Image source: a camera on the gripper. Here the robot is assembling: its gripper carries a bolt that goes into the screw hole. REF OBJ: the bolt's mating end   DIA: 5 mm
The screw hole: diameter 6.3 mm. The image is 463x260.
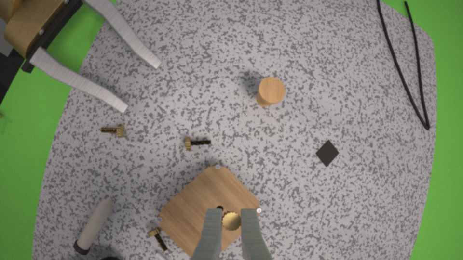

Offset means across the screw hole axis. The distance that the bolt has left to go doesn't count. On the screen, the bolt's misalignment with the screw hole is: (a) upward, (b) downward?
(a) upward

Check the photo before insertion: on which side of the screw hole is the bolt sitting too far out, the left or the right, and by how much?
The right, 3.3 mm

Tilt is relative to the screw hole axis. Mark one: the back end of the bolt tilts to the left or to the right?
right

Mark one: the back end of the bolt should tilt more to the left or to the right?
left

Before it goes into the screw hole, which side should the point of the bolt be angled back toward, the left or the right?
It should be angled back toward the right.
